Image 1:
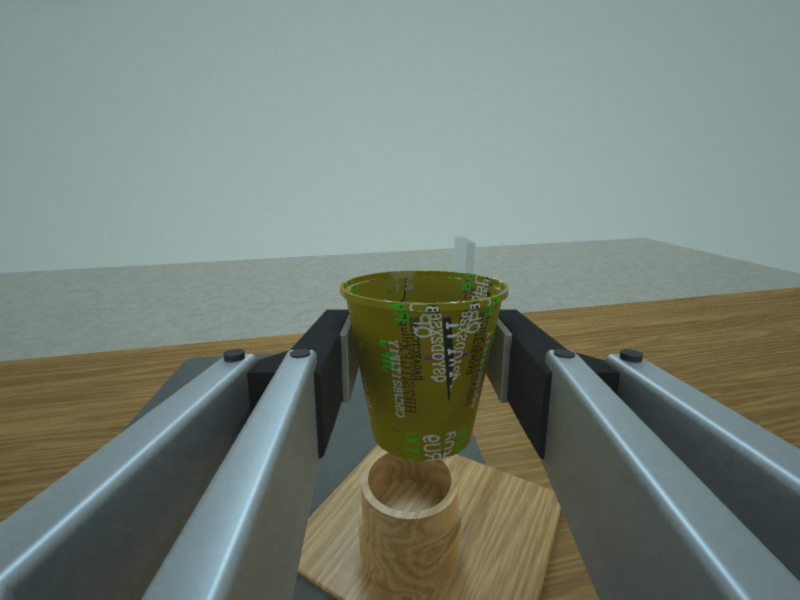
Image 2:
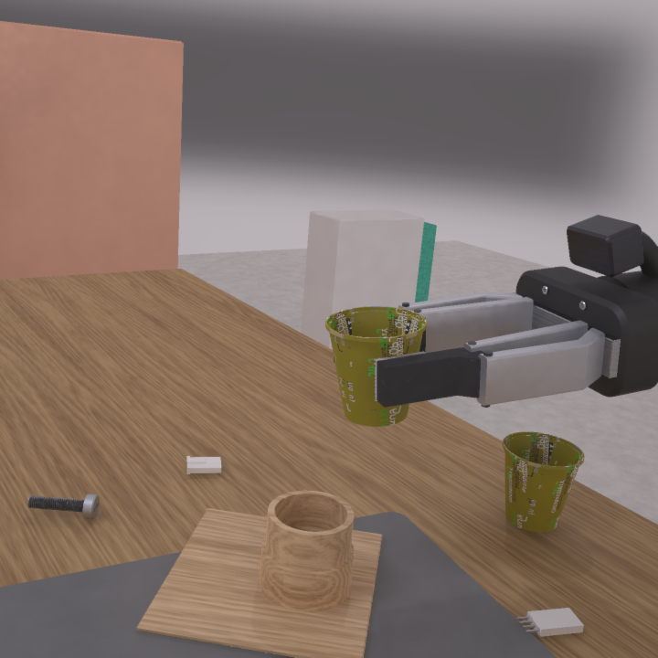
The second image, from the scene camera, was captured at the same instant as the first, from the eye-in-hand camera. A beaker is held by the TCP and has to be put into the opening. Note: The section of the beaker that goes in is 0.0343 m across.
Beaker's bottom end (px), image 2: (375, 412)
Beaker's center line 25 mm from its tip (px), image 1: (422, 363)
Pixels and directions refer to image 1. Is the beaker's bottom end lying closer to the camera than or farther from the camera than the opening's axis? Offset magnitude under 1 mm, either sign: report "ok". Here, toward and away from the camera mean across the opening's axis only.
Closer
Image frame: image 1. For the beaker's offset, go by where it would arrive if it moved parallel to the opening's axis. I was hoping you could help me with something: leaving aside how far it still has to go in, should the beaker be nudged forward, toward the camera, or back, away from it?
back
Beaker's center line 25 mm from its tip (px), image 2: (375, 369)
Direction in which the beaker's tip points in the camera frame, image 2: [0.02, 0.95, 0.32]
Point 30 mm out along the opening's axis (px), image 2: (315, 461)
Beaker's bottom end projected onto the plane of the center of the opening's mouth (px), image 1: (419, 543)
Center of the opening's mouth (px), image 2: (311, 511)
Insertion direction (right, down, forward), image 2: [-0.08, 0.95, 0.29]
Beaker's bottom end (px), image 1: (421, 430)
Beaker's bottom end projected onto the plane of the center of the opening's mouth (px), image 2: (366, 501)
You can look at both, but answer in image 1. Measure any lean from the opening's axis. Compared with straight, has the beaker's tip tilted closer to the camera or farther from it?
Closer to the camera.
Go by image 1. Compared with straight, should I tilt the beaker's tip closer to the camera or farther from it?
Farther from the camera.
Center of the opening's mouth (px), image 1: (409, 477)
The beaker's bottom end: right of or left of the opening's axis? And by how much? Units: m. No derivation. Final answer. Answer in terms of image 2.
0.0298 m right
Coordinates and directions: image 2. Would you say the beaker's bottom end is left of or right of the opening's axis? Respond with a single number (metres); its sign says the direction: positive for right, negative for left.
0.0298
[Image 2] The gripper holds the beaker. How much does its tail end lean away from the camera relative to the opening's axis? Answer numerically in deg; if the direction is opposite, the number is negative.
-2
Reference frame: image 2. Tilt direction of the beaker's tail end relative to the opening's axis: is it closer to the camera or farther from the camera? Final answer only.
Closer
